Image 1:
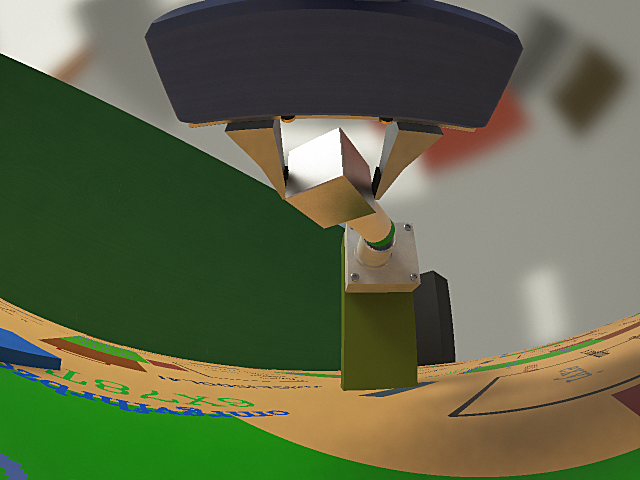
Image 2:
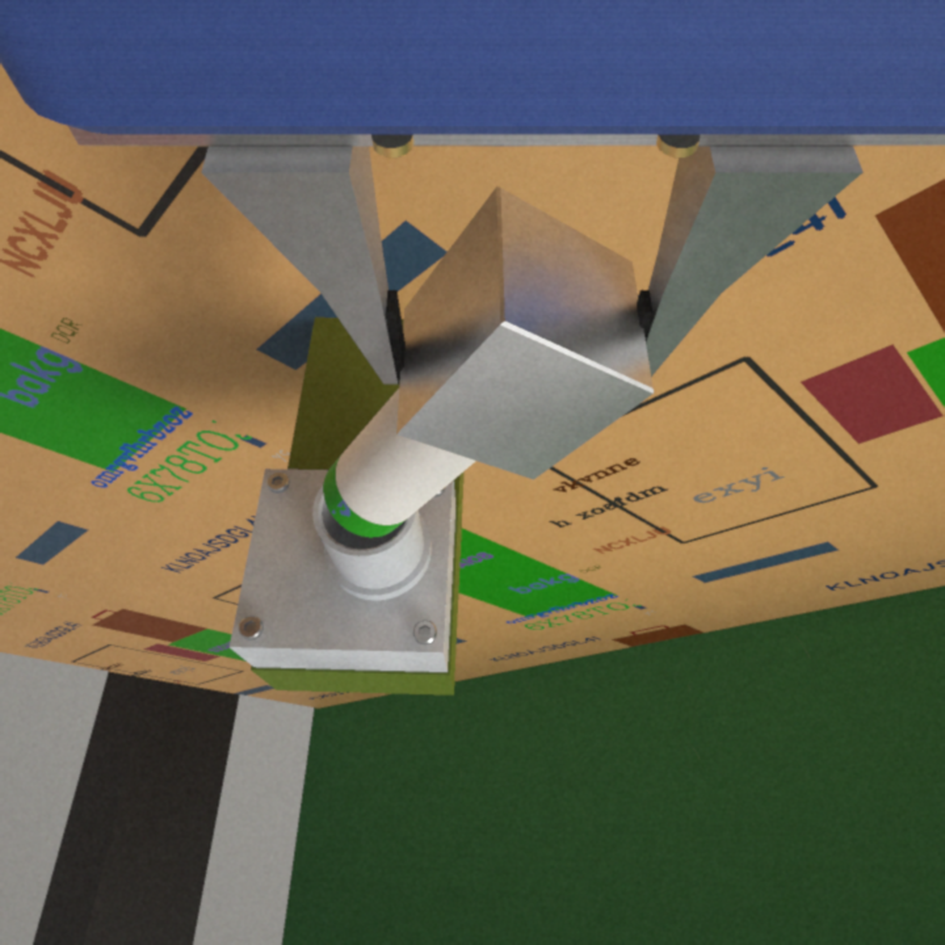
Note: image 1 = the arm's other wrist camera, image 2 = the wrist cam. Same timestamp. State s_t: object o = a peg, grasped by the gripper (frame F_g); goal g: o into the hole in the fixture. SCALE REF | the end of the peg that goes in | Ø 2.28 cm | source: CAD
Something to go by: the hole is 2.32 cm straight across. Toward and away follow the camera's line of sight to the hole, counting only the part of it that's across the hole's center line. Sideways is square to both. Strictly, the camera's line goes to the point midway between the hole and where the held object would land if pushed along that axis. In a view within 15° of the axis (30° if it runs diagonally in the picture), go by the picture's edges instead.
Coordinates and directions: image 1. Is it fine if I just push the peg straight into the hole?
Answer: No. Swing the peg's tail end 28° right and 18° to the far side, pivoting on its tip. Then guide it straight in.
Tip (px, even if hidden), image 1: [380, 232]
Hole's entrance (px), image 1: [379, 236]
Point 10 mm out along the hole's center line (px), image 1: [382, 229]
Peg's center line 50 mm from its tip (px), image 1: [349, 199]
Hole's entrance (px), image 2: [364, 507]
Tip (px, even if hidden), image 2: [361, 499]
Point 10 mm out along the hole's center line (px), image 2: [358, 490]
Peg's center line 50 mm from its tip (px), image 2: [461, 401]
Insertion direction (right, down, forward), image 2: [0.00, 0.47, 0.88]
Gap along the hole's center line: 5.3 mm
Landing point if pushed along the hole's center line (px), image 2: [365, 508]
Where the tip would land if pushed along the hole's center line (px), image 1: [379, 236]
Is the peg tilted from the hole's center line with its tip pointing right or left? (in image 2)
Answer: Left
